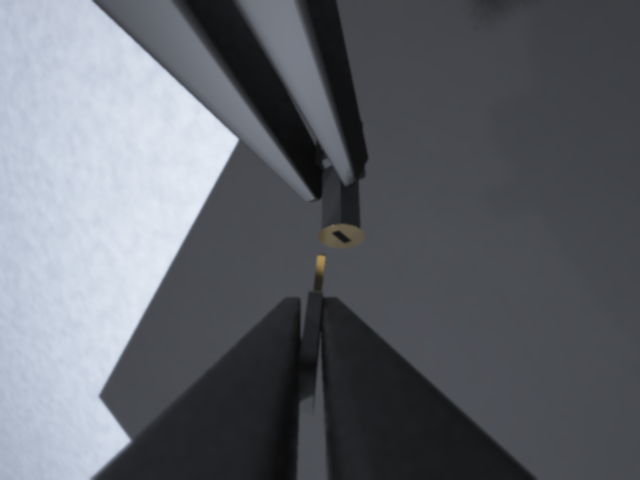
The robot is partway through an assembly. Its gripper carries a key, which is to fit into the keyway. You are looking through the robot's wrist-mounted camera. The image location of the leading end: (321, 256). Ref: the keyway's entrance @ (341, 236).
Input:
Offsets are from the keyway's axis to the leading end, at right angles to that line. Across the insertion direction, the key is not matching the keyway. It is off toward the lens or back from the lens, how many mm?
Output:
Back from the lens, 6.7 mm.
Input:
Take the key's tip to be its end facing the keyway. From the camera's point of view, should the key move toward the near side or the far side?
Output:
Toward the near side.
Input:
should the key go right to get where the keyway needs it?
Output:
yes
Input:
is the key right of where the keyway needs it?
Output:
no
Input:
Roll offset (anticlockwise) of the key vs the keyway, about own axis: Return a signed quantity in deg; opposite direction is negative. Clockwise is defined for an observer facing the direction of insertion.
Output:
-36.3
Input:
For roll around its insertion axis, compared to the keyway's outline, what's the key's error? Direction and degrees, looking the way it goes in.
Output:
Clockwise 36.3°
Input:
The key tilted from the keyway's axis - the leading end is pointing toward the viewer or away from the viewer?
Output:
Away
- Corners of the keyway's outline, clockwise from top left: (330, 232), (338, 229), (352, 240), (344, 243)
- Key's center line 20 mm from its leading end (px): (315, 313)
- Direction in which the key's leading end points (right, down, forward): [0.08, -0.66, 0.75]
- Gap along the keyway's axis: 2.1 mm
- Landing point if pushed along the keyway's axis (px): (322, 249)
